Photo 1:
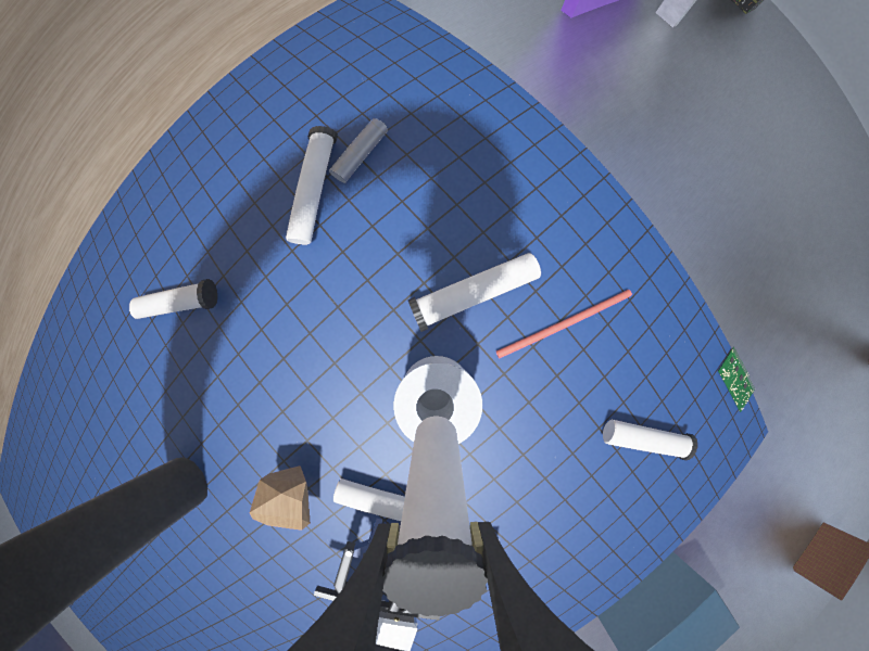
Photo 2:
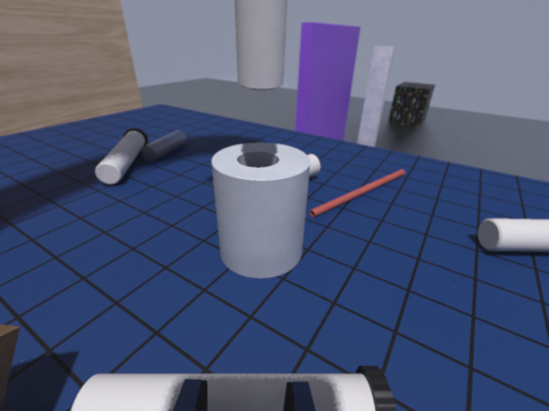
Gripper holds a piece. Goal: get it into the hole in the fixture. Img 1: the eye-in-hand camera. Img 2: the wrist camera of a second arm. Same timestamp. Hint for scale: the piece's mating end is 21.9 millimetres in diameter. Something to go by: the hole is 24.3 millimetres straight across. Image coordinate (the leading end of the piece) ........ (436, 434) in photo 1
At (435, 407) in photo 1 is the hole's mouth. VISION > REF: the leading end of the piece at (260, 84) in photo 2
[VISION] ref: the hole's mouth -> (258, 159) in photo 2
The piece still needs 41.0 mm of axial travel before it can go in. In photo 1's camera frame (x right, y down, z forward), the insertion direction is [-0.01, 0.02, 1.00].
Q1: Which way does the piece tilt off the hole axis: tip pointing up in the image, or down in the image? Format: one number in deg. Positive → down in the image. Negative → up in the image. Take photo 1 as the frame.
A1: -6.6

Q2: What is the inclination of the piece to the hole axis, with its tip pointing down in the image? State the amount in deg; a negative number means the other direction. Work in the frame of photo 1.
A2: -6.6

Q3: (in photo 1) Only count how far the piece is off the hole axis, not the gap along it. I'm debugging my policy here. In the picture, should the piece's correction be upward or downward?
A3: Upward

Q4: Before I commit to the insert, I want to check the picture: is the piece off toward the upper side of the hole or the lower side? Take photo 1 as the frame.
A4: It's off toward the lower side in the picture.

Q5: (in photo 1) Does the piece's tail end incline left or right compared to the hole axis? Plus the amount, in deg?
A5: left, 1.1°

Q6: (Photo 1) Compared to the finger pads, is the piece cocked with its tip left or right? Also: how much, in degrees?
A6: right, 1.2°

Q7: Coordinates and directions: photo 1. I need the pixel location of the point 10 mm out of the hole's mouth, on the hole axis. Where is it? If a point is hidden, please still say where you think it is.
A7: (435, 411)

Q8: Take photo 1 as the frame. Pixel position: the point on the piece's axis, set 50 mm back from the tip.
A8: (435, 483)

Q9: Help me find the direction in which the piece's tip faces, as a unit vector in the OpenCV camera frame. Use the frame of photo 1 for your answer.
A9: [0.01, -0.09, 1.00]

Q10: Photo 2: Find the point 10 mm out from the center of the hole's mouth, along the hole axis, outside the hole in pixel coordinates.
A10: (258, 142)

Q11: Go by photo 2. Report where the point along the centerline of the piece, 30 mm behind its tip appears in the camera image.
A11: (261, 9)

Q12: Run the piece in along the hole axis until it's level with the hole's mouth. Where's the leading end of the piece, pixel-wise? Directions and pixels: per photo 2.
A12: (260, 163)

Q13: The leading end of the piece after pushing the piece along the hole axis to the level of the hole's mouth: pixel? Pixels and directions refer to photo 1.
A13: (435, 416)

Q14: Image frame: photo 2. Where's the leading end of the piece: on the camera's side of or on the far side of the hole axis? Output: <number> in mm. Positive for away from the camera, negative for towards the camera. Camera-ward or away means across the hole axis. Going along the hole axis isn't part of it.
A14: -5.8
